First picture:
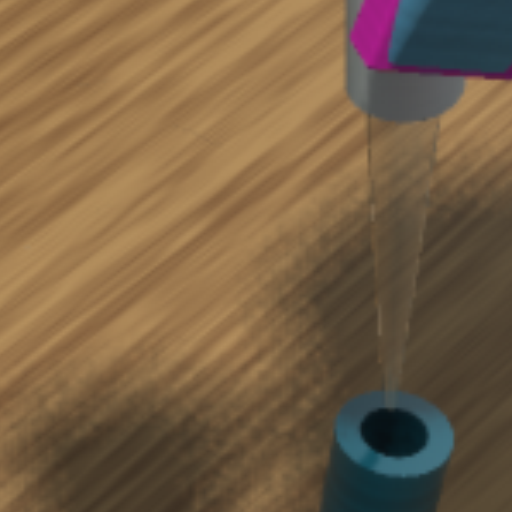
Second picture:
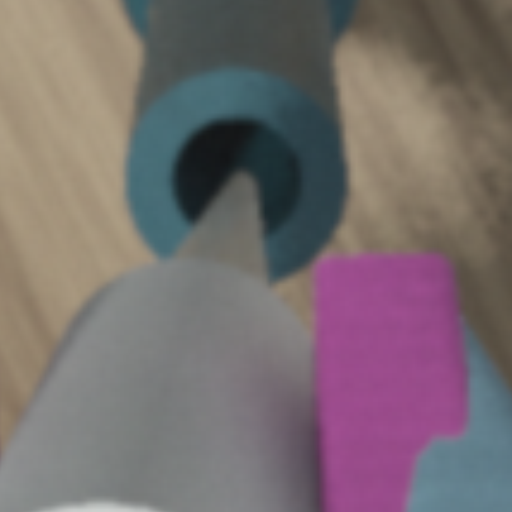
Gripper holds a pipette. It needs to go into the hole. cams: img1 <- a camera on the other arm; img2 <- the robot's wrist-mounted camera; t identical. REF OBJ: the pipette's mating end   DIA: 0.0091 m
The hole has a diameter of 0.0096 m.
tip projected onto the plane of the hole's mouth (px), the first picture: [383, 431]
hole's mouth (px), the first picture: [394, 432]
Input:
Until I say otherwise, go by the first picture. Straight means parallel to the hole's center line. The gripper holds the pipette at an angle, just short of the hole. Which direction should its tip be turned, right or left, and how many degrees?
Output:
Left, 6 degrees
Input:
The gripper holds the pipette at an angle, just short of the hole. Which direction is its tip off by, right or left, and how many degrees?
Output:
Right, 6 degrees
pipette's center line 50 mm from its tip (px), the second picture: [194, 369]
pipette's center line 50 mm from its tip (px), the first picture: [402, 122]
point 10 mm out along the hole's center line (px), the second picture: [235, 228]
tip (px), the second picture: [242, 186]
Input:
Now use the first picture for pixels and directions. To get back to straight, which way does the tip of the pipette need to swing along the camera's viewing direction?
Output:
Toward the camera
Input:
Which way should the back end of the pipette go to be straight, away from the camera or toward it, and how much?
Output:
Away from the camera, 6 degrees.
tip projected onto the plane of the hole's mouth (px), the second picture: [242, 162]
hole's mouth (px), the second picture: [236, 180]
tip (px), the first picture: [389, 404]
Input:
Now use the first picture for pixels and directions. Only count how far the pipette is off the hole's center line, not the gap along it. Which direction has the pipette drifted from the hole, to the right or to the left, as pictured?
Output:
It has drifted to the left.
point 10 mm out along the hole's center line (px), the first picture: [405, 380]
